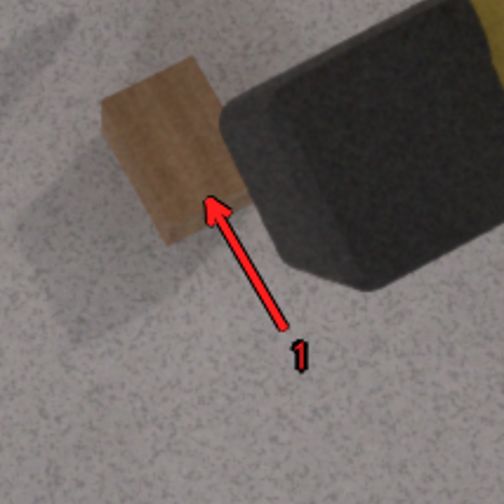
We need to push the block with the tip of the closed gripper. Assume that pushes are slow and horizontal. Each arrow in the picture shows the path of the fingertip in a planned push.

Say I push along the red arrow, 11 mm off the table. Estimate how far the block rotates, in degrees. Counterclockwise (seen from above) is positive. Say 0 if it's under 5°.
0
